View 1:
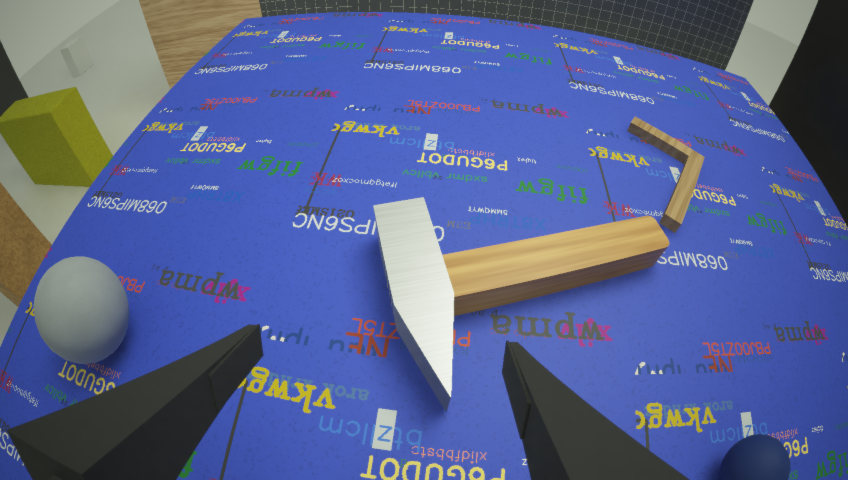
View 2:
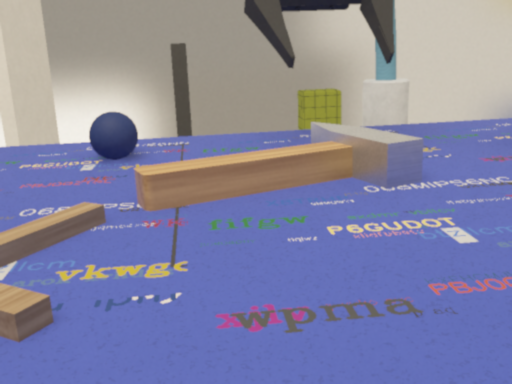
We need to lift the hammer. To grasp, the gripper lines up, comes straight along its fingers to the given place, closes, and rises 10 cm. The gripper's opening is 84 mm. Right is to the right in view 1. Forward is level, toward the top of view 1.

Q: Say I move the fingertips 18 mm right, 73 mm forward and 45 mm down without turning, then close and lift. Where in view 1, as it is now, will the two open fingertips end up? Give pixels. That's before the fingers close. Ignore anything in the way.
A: (348, 249) and (506, 256)

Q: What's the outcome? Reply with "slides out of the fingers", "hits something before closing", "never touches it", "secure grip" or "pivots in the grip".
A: slides out of the fingers

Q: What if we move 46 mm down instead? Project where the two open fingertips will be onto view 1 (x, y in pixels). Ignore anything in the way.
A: (295, 380) and (483, 393)

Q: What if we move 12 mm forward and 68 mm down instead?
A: (310, 371) and (475, 382)

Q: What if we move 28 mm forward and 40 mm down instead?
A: (300, 320) and (481, 331)

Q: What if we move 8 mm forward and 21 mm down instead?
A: (281, 343) and (492, 357)

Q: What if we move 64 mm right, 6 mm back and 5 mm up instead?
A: (446, 358) and (674, 354)

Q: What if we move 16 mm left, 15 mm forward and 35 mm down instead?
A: (261, 338) and (448, 354)

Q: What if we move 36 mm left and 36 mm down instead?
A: (216, 365) and (400, 387)

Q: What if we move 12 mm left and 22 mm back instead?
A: (219, 396) and (471, 422)
